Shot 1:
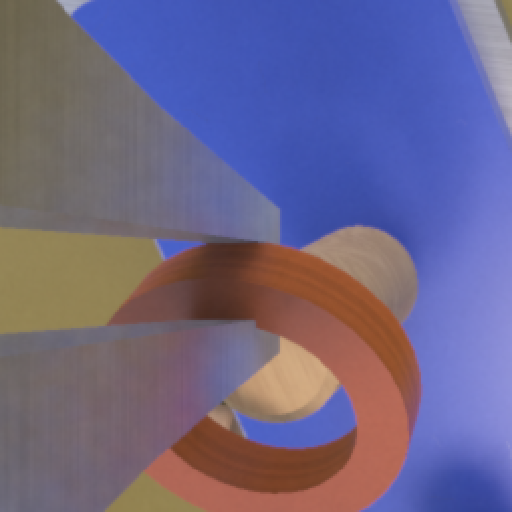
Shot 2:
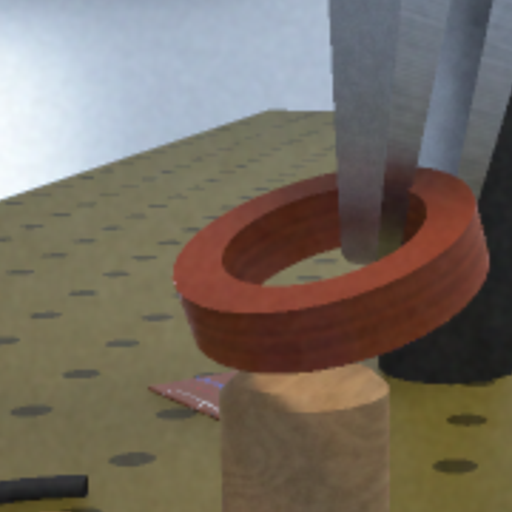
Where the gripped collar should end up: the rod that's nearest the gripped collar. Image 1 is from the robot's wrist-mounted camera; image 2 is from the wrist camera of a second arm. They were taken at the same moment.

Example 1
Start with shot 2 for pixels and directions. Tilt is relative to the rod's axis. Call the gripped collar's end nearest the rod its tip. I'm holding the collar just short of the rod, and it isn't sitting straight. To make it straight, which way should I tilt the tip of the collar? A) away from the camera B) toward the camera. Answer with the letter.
B
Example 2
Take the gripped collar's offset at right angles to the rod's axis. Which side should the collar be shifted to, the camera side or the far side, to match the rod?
The far side, 3.3 mm.
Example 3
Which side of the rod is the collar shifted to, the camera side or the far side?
The camera side, 3.3 mm.
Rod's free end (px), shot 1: (265, 353)
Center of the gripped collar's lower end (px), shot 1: (272, 370)
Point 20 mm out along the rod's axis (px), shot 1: (209, 393)
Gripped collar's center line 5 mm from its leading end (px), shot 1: (260, 393)
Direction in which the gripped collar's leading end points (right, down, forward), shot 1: [0.12, -0.54, 0.84]
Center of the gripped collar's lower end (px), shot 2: (342, 291)
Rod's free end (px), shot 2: (304, 375)
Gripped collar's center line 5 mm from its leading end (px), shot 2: (332, 261)
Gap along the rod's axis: 0.0131 m
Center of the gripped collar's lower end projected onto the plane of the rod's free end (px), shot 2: (343, 380)
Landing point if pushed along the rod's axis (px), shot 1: (303, 345)
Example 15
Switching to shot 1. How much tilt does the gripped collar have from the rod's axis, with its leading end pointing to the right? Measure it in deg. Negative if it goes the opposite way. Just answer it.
-0.4
